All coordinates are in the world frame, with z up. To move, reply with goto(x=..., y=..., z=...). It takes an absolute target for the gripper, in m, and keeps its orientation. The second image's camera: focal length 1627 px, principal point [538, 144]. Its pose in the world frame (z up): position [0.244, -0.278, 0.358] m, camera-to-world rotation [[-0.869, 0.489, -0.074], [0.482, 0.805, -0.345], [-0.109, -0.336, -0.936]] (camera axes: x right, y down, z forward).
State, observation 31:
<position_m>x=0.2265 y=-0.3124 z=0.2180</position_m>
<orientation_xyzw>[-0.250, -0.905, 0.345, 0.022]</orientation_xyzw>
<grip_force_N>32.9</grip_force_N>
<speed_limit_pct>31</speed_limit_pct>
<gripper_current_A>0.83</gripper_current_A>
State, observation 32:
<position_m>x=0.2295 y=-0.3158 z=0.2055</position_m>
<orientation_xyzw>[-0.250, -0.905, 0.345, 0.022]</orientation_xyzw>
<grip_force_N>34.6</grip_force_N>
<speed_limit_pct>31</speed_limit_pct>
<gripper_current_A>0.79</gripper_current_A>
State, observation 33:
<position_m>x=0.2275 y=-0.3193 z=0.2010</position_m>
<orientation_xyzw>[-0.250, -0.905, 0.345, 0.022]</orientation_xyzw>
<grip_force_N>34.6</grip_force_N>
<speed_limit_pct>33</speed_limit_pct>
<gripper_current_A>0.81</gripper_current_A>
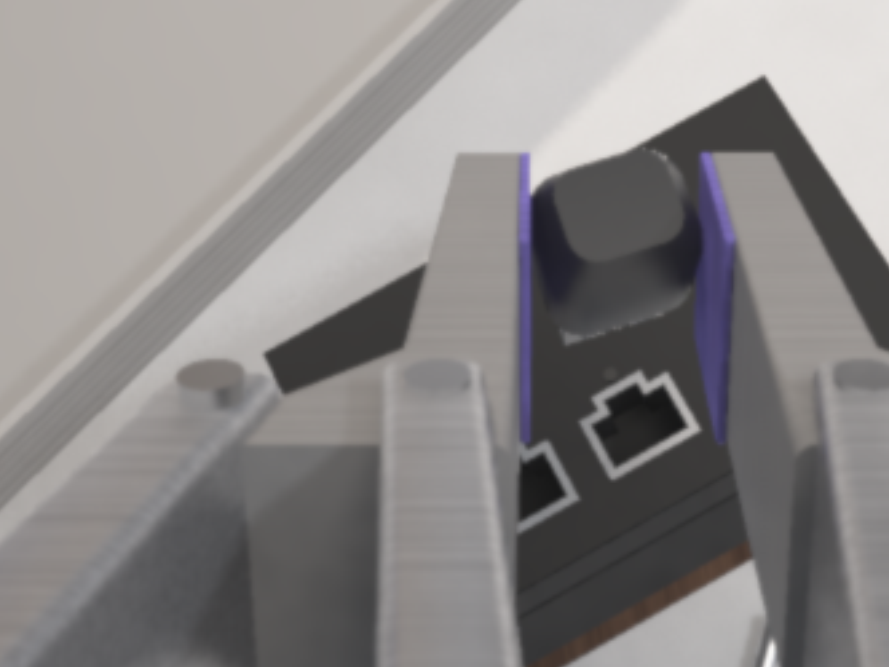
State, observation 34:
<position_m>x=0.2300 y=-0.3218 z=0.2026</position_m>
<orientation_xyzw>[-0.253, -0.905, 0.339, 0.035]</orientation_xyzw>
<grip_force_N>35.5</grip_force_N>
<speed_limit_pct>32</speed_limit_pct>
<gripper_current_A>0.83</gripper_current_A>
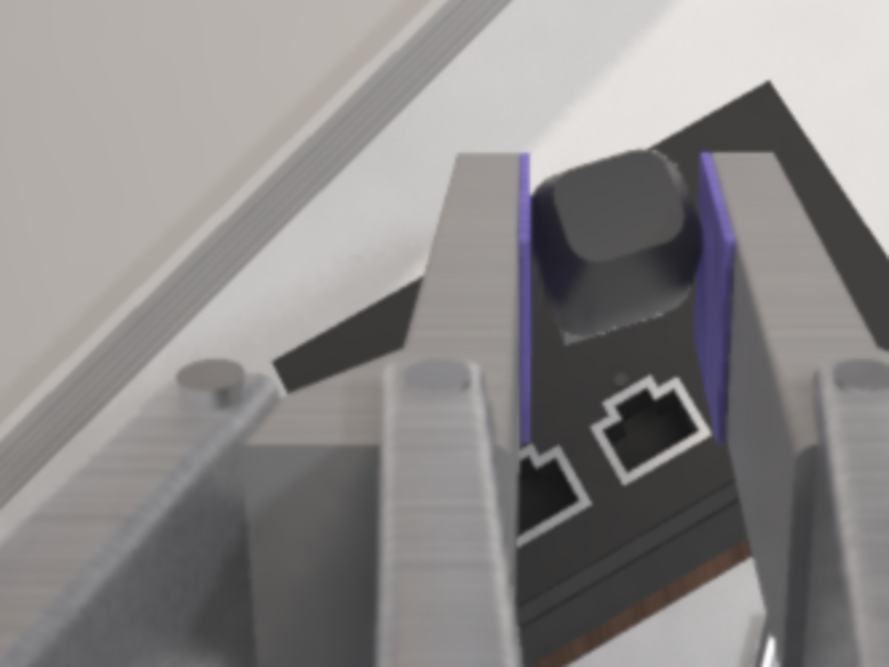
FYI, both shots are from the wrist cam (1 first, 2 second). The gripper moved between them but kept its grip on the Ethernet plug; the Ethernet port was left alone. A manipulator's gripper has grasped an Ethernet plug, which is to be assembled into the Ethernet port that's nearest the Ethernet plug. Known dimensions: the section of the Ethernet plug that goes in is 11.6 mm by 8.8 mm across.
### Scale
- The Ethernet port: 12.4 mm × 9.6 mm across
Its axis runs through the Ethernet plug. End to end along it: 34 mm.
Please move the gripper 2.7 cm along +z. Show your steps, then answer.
Now at x=0.2300 y=-0.3218 z=0.2026
Move by x=0.0000 y=0.0000 z=0.0270
x: 0.2300 + 0.0000 = 0.2300
y: -0.3218 + 0.0000 = -0.3218
z: 0.2026 + 0.0270 = 0.2296
=> goto(x=0.2300, y=-0.3218, z=0.2296)
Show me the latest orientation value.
[-0.253, -0.905, 0.339, 0.035]
